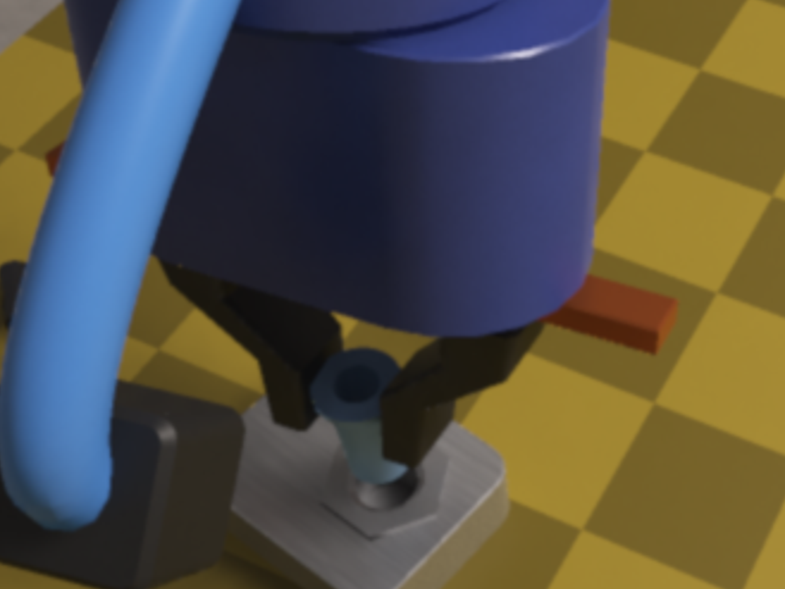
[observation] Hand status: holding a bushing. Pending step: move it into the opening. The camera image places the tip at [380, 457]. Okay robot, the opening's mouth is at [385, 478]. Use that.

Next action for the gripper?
It's lined up and straight, so slide it straight in.

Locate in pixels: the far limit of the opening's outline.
[379, 453]

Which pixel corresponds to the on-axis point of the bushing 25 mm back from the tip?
[359, 393]

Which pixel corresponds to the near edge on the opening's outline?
[392, 504]

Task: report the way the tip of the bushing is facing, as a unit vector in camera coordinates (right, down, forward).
[-0.01, 0.59, 0.81]

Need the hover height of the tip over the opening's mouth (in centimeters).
0.89 cm

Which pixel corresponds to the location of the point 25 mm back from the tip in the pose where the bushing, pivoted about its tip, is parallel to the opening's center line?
[363, 391]

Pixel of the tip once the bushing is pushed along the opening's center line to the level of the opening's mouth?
[385, 478]
